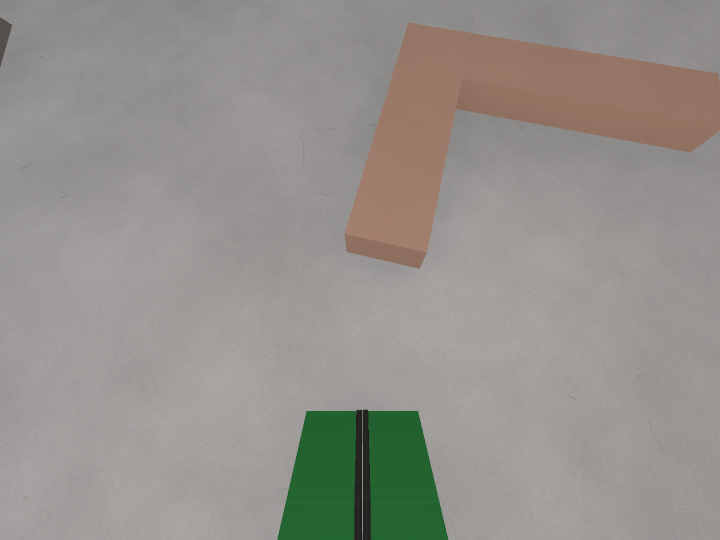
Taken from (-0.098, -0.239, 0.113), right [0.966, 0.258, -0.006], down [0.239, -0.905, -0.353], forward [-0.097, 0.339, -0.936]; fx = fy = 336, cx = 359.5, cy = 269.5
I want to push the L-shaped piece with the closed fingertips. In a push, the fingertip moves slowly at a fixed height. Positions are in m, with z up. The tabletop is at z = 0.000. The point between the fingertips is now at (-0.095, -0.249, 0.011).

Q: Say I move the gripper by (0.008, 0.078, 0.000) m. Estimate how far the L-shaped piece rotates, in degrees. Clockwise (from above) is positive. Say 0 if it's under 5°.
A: 0

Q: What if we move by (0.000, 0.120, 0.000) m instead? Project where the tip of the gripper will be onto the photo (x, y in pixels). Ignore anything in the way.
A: (439, 110)

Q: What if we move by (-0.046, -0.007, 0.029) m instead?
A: (134, 421)
